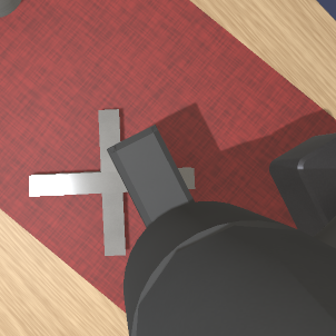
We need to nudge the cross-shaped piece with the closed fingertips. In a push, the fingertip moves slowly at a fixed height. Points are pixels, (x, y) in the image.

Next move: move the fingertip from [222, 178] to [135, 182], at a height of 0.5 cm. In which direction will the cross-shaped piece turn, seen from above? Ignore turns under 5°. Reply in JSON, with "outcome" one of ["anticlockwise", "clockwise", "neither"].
{"outcome": "neither"}
